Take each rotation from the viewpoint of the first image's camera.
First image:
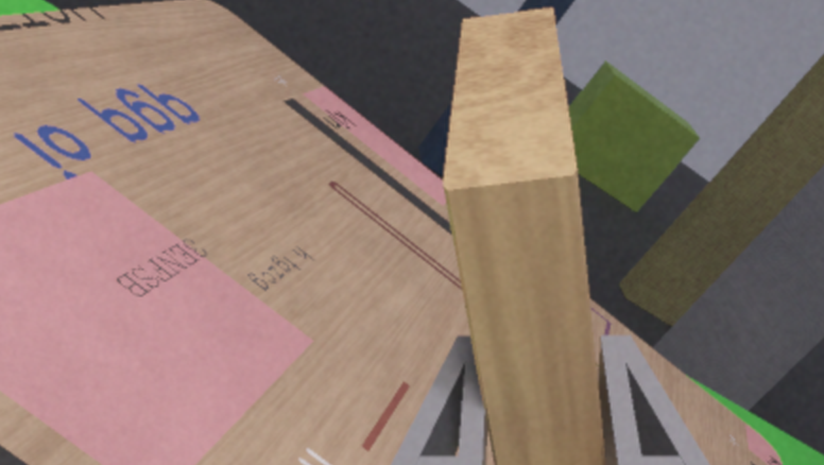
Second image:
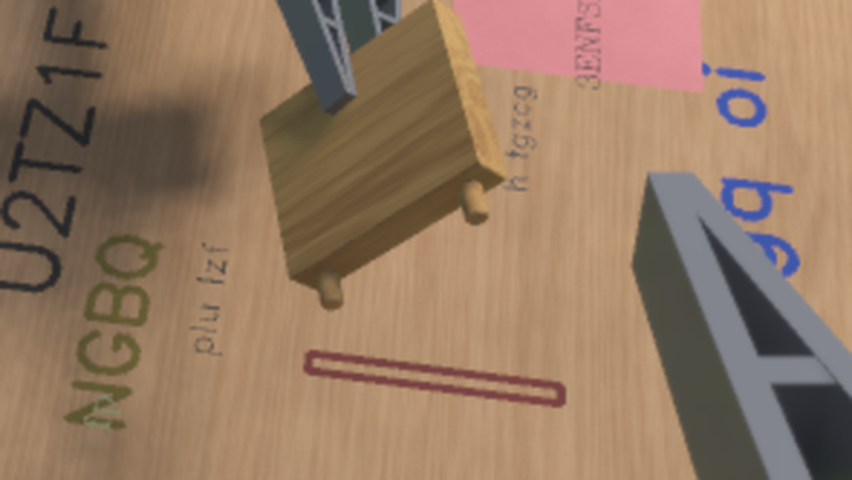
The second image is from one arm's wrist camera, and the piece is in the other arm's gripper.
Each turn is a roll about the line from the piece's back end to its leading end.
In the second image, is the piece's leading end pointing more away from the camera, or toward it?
Toward

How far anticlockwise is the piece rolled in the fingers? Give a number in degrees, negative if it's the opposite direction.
7.2
